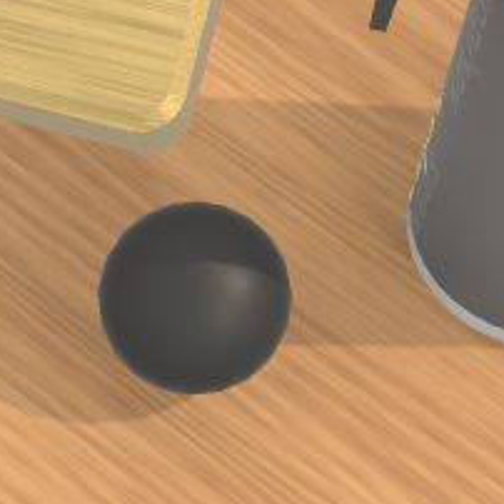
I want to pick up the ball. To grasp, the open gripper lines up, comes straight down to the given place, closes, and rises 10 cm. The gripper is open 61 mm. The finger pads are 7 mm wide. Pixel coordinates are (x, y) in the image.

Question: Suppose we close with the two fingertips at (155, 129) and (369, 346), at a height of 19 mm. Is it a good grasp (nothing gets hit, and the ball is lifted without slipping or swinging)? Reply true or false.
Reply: false
